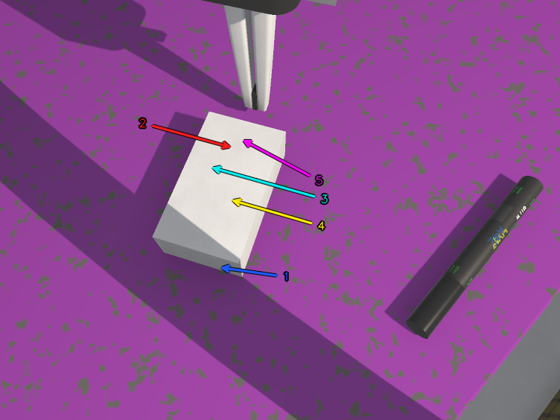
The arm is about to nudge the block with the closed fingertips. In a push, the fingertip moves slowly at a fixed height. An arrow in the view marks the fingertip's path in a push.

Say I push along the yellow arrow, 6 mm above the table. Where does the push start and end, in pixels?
From (311, 223) to (233, 200)

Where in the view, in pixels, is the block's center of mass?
(225, 191)

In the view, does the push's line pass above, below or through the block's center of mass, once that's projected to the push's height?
Through it

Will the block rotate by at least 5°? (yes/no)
no
